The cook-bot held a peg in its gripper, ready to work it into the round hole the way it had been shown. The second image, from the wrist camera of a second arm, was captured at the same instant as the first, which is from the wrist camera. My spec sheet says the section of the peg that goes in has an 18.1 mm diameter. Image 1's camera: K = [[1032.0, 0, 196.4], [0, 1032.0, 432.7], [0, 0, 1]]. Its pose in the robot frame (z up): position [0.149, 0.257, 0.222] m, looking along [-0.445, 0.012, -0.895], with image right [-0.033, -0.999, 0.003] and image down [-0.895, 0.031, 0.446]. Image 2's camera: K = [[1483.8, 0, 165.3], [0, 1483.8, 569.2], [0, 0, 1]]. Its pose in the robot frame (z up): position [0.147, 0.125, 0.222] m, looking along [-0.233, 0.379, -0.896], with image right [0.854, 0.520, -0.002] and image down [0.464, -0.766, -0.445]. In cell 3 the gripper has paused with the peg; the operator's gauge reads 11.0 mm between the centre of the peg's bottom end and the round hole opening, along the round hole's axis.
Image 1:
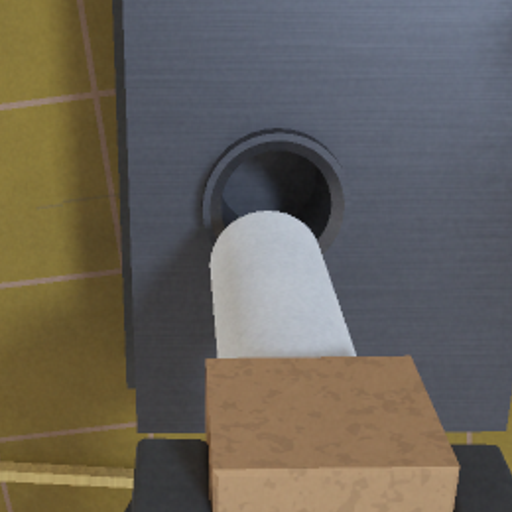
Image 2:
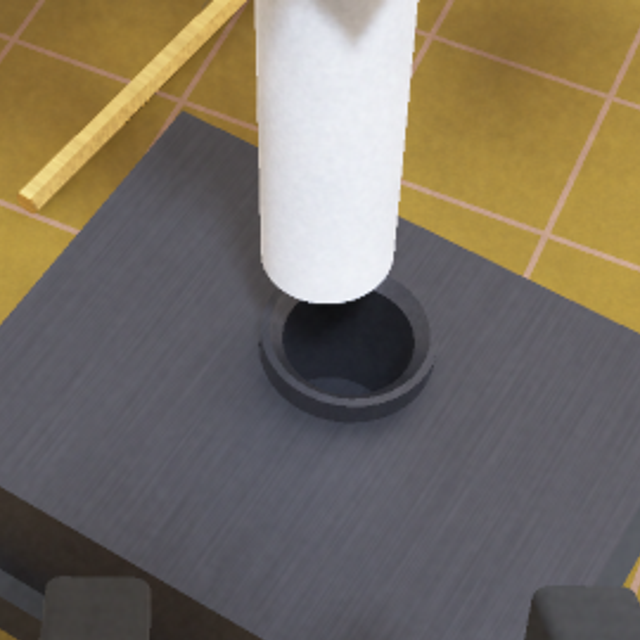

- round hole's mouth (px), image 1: x=277, y=209
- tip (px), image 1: x=265, y=264
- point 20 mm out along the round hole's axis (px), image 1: x=286, y=242
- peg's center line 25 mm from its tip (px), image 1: x=279, y=329
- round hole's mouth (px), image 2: x=349, y=331
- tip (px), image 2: x=327, y=250
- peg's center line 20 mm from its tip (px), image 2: x=330, y=146
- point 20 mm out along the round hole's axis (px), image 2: x=366, y=240
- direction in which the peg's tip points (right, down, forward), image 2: [0.07, 0.47, 0.88]
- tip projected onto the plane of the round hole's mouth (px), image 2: x=320, y=299
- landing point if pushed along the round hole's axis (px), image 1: x=261, y=245
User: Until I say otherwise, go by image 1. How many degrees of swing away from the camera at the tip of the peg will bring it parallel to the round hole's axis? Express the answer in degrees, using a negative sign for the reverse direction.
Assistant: 4
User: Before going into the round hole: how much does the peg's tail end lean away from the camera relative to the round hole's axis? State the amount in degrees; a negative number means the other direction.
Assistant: 4
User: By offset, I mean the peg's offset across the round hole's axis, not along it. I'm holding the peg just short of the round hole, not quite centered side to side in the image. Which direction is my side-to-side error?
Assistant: Leftward.
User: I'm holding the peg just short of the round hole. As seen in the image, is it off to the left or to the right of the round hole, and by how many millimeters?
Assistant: To the left, 4 mm
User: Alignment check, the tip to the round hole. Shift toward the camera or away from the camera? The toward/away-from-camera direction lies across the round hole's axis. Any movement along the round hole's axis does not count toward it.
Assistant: toward
